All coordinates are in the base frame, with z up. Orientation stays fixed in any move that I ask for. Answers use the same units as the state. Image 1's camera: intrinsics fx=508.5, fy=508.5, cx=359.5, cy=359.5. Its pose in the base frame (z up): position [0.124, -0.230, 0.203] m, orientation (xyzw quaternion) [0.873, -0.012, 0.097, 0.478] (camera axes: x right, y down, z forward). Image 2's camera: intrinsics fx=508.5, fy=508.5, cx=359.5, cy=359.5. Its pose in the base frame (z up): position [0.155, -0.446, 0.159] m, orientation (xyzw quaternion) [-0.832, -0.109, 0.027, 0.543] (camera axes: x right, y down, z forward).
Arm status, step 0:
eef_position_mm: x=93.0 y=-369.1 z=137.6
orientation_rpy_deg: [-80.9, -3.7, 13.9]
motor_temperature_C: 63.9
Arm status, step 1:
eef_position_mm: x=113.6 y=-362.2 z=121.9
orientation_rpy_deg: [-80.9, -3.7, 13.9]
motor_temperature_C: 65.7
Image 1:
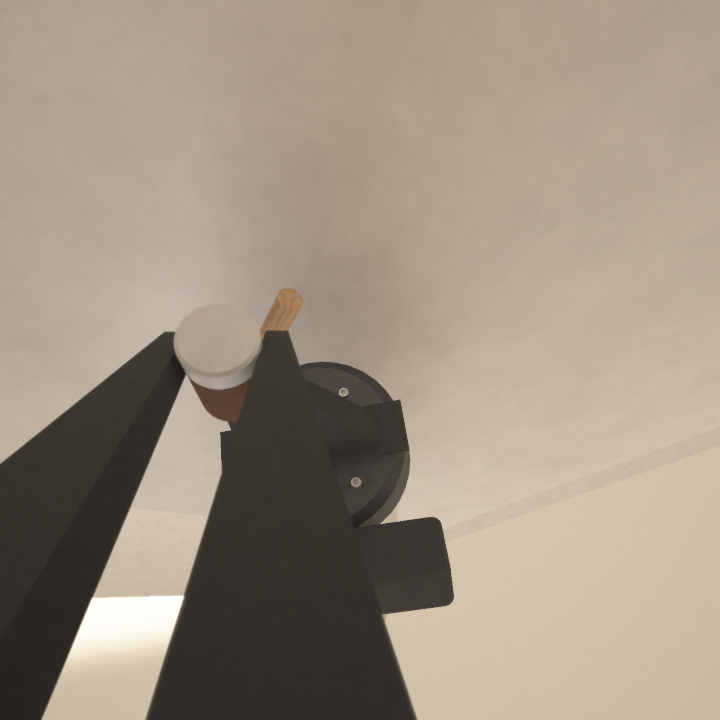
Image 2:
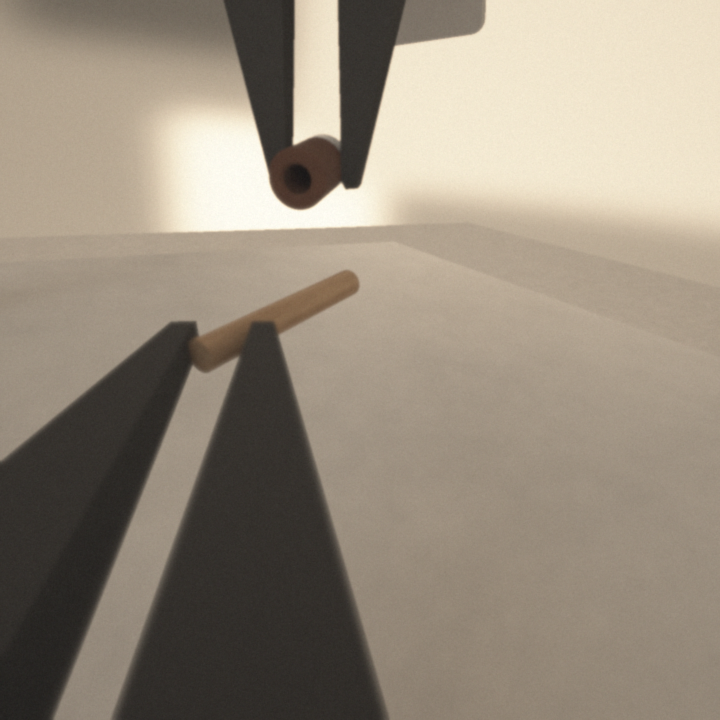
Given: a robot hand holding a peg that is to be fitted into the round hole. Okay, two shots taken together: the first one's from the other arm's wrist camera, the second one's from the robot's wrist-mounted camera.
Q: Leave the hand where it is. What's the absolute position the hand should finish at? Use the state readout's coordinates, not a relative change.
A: x=113.6 y=-362.2 z=121.9
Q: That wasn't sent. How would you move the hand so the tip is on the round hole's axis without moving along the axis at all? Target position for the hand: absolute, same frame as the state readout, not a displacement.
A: x=99.4 y=-365.2 z=144.5
